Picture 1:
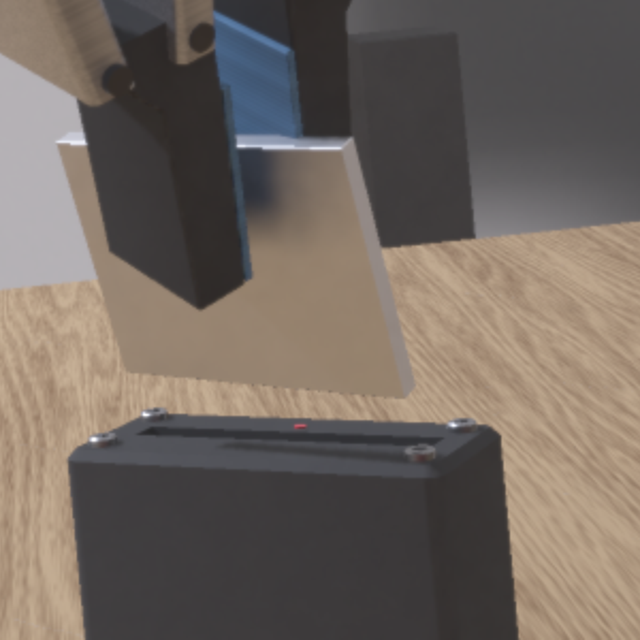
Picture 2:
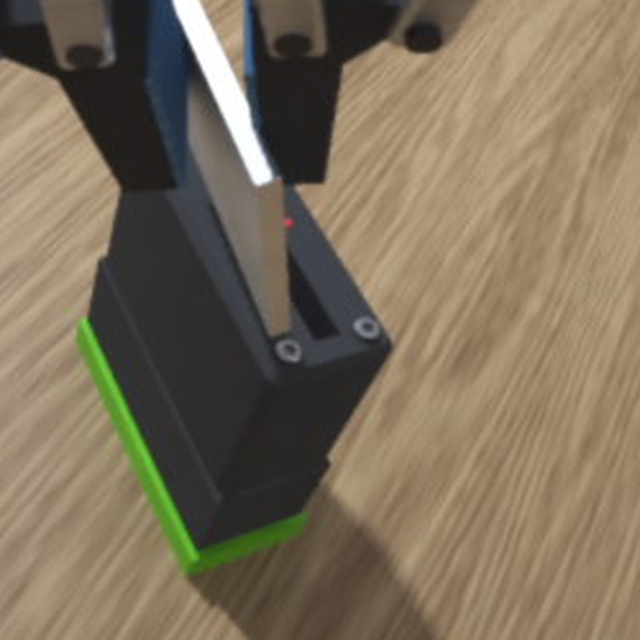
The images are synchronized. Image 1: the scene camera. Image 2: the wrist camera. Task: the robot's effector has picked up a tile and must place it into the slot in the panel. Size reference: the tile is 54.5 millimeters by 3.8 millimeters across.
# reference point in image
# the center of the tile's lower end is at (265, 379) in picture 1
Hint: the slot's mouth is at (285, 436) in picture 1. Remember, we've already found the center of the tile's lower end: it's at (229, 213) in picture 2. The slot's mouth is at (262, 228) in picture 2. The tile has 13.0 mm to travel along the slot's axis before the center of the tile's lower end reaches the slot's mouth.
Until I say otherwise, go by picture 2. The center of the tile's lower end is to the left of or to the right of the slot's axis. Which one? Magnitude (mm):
7.2 mm left
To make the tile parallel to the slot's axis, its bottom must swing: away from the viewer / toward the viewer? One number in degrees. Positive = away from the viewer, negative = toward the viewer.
-13
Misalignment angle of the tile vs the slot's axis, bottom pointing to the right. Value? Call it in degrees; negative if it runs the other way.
14
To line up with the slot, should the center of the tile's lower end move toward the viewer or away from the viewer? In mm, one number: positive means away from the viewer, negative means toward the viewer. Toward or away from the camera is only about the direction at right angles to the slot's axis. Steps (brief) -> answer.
Picture 2: bottom at (229, 213), slot at (262, 228)
Picture 1: bottom at (265, 379), slot at (285, 436)
Let g be the gap along the axis, d the offset away from picture 2's camera, and s the offset to the right in picture 2
s ≈ -7.2 mm
In picture 2 it looks 0.5 mm out along the axis: 0.7 g + 0.71 d + 0.02 s = 0.5
In picture 1 it looks 9.3 mm out along the axis: 0.97 g + 0.22 d + 0.09 s = 9.3
Solving: g = 12.9 mm, d = -11.9 mm
Answer: 11.9
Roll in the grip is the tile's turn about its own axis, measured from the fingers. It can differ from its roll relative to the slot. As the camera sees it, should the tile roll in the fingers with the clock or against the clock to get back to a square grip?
with the clock
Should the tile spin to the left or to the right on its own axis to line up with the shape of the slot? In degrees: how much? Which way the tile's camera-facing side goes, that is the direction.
6° right
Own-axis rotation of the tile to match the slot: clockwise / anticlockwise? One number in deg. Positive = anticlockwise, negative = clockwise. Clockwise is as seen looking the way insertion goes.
6
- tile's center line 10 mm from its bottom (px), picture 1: (250, 327)
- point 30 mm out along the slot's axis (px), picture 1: (269, 262)
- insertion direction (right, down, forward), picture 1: [0.09, 0.99, 0.04]
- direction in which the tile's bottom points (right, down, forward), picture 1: [0.25, 0.91, 0.33]
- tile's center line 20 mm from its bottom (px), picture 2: (220, 146)
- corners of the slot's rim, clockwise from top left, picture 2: (194, 136), (218, 132), (340, 334), (315, 341)
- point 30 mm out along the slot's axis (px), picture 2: (303, 121)
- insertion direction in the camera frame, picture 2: [-0.28, 0.60, 0.75]
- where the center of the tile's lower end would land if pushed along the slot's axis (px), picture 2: (214, 257)
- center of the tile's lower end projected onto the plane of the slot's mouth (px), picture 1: (272, 457)
